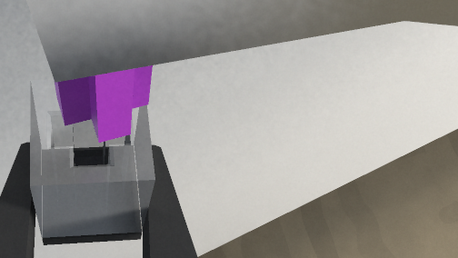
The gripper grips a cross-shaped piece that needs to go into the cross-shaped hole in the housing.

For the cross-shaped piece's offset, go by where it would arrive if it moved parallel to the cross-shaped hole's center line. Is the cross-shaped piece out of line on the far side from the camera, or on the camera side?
On the camera side, 5.5 mm.

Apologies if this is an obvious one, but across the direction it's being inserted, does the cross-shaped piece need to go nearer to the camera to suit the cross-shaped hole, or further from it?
further

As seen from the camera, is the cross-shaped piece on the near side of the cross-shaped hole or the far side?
near

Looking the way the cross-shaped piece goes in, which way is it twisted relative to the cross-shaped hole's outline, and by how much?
Counterclockwise, 12°

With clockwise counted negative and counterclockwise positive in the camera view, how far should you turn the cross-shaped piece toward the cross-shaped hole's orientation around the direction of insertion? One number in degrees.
-12°

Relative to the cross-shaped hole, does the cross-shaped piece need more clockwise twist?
Yes.

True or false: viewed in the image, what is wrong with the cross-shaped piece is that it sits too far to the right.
True
